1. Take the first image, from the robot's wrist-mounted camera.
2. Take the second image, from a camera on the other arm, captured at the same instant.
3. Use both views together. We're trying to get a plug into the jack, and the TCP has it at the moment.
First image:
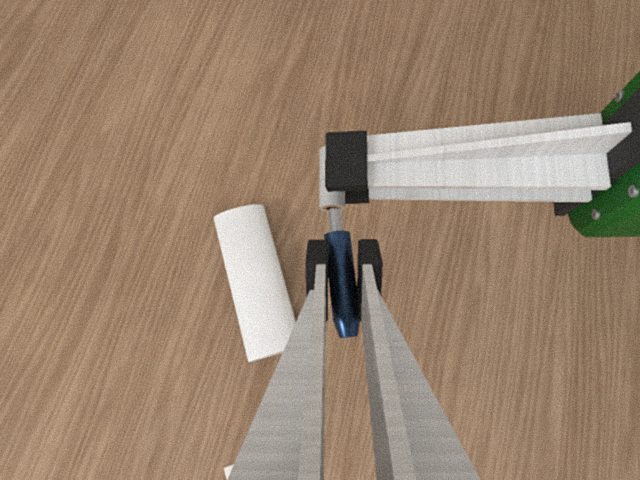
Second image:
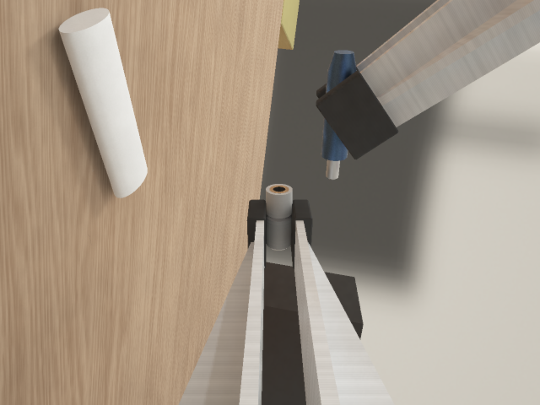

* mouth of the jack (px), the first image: (332, 208)
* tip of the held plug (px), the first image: (334, 208)
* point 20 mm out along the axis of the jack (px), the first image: (332, 249)
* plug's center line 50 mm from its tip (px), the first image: (347, 329)
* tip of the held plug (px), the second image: (332, 177)
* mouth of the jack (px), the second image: (279, 189)
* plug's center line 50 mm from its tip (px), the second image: (343, 60)
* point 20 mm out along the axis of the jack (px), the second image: (279, 147)
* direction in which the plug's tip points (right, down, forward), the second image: [0.00, 0.84, 0.54]
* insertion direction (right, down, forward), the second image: [0.00, 0.89, 0.45]
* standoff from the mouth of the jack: 0.7 cm
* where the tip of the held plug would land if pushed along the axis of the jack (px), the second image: (330, 192)
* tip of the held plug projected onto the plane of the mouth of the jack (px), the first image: (333, 192)
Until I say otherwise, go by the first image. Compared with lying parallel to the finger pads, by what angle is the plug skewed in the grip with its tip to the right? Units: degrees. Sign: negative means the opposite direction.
-6
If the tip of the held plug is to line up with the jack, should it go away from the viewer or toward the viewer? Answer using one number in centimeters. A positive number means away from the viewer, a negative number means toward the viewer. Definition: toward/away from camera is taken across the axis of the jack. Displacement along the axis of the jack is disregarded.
2.4
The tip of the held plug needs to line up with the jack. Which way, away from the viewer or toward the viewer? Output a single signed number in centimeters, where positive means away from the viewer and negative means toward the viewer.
2.4
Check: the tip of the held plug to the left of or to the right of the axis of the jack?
right
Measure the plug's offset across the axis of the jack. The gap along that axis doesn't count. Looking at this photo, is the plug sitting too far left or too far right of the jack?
It's sitting too far right.
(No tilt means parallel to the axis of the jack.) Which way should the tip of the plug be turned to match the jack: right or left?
Right
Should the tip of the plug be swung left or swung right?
It should be swung right.
